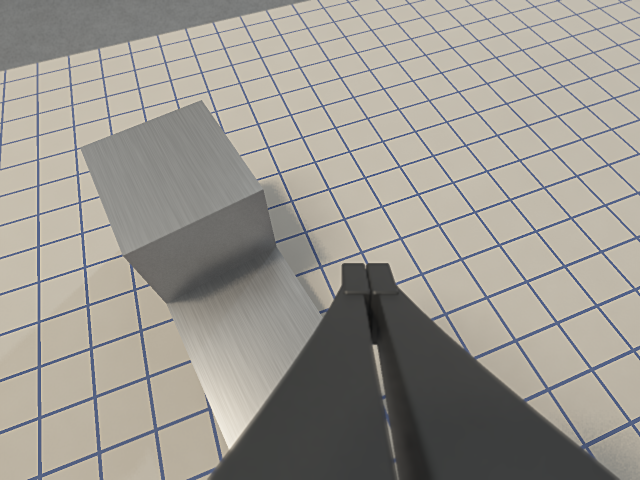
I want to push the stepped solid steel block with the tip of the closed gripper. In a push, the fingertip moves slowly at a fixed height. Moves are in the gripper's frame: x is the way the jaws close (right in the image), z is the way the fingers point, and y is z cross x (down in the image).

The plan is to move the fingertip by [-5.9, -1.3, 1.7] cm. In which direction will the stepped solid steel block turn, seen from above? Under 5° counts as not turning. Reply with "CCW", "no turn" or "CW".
no turn

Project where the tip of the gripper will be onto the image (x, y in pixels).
[185, 227]
